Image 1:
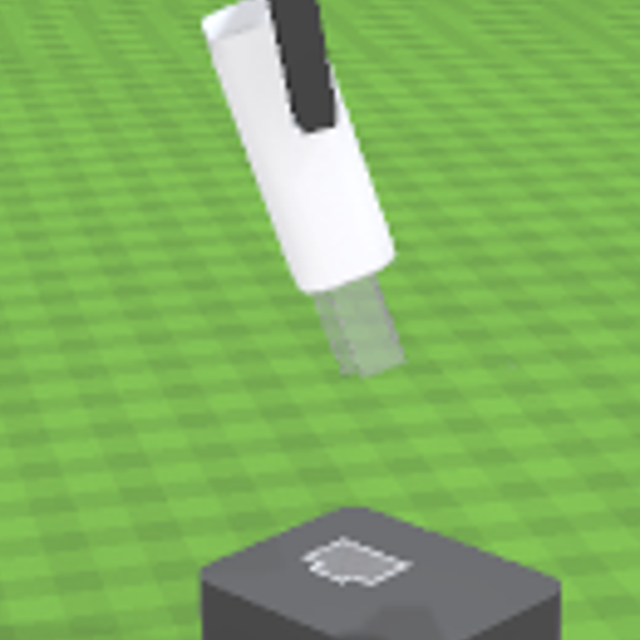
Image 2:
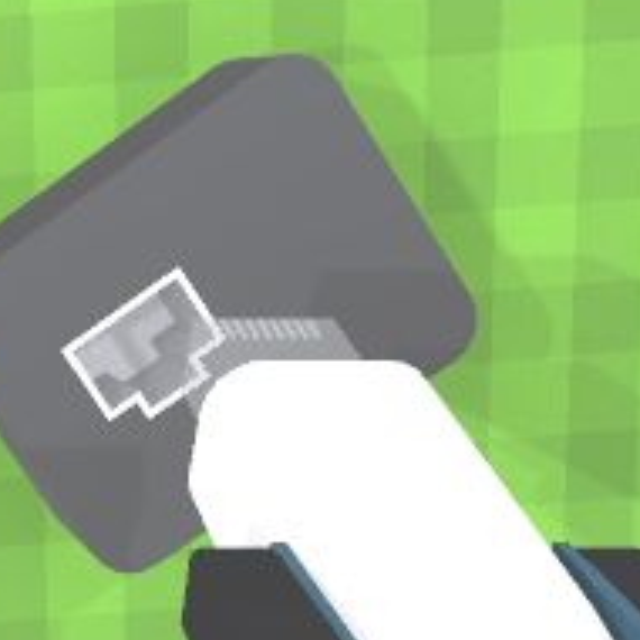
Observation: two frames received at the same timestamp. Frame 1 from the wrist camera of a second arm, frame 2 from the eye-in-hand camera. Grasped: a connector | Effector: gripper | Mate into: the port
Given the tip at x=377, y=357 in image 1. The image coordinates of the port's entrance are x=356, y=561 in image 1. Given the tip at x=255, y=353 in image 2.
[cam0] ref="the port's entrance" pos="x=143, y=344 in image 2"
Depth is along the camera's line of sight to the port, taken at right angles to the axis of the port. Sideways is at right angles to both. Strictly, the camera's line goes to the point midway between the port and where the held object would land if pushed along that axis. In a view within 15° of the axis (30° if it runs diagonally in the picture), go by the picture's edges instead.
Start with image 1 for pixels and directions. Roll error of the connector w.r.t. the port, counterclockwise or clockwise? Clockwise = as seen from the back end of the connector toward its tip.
clockwise

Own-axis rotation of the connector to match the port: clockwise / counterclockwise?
counterclockwise

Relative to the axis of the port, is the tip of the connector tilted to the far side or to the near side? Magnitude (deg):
4° to the far side

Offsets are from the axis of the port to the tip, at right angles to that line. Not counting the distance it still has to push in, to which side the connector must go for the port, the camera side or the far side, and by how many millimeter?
To the far side, 0.7 mm.

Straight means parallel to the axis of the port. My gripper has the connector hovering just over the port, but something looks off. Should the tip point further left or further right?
Further left.

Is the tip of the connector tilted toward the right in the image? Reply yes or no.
yes
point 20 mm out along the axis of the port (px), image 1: x=355, y=434
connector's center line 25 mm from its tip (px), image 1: x=319, y=198
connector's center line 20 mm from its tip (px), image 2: x=325, y=471
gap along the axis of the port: 32.0 mm
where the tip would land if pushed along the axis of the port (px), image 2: x=158, y=314
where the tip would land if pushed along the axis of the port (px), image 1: x=377, y=563

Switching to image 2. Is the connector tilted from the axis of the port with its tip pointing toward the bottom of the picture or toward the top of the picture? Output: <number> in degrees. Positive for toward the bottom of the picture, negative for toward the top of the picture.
-18
